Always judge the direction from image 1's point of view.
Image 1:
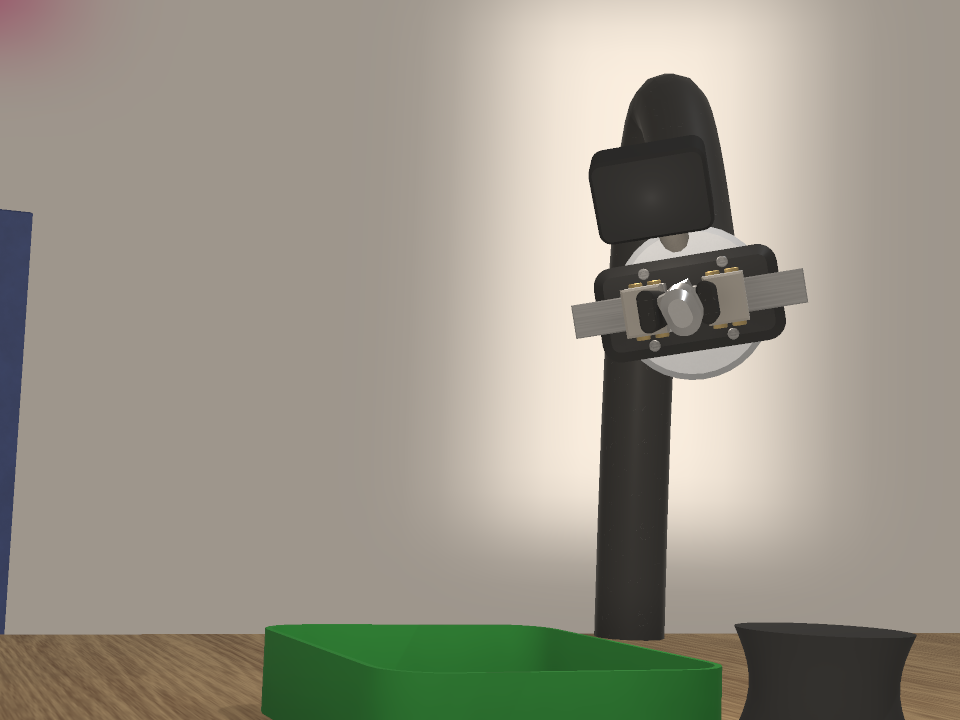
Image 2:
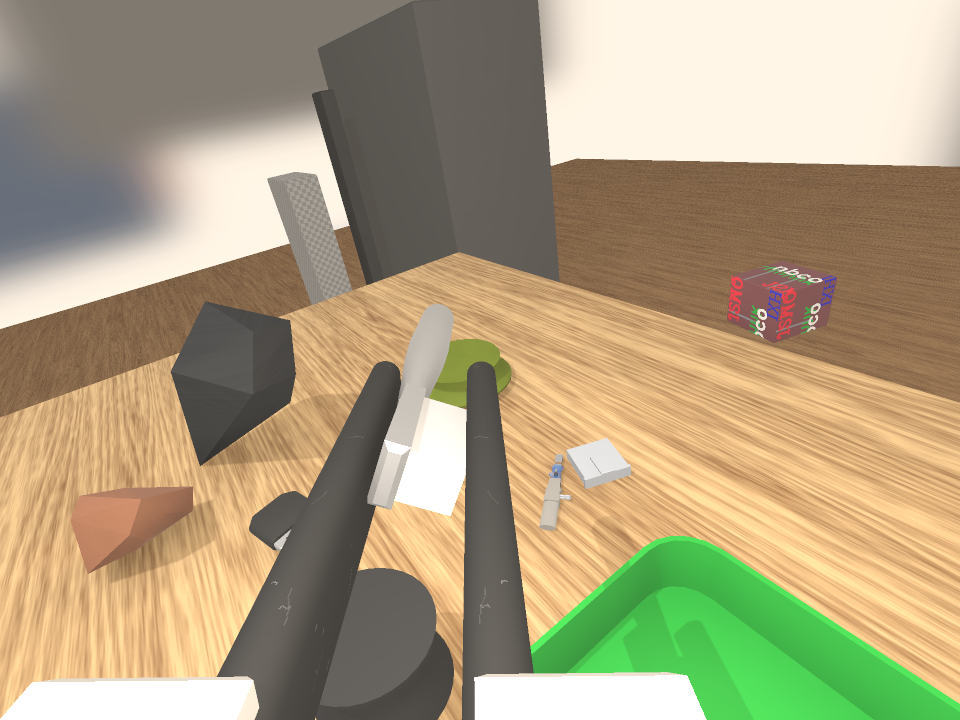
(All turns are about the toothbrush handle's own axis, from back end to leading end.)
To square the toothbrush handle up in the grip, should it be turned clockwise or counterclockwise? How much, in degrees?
18° clockwise
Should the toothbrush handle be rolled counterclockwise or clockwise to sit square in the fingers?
clockwise
